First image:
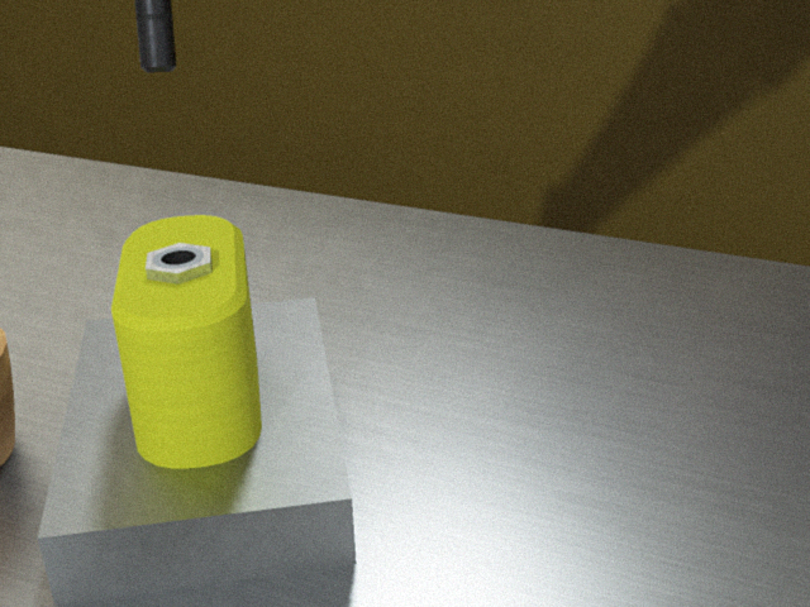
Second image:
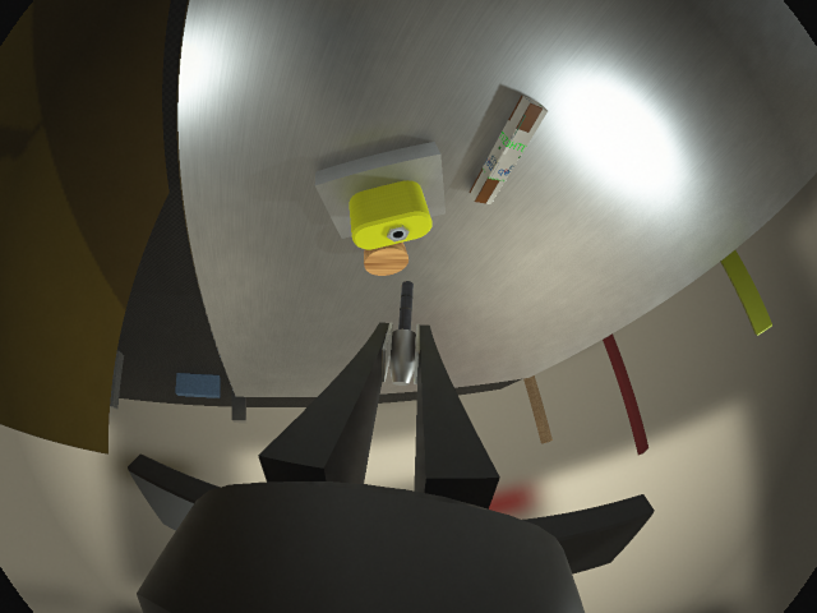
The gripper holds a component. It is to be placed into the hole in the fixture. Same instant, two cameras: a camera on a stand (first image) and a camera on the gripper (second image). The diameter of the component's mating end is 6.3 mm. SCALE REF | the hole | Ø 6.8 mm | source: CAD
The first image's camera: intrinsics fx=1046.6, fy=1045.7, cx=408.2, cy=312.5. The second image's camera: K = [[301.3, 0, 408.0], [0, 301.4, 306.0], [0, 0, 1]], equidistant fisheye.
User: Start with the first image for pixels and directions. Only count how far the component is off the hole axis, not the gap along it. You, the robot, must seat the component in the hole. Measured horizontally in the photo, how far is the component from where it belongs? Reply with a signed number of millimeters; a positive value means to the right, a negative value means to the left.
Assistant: +1.5 mm
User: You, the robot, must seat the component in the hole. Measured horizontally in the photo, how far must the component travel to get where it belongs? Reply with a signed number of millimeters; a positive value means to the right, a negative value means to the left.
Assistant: -1.5 mm
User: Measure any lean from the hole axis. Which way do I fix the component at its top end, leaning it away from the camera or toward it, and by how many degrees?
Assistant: Toward the camera, 13°
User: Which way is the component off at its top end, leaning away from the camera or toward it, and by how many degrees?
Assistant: Away from the camera, 13°
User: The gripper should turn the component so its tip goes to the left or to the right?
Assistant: So the tip goes to the right.
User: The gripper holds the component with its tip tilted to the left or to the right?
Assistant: The tip is tilted to the left.
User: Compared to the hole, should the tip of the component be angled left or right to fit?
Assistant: Right.
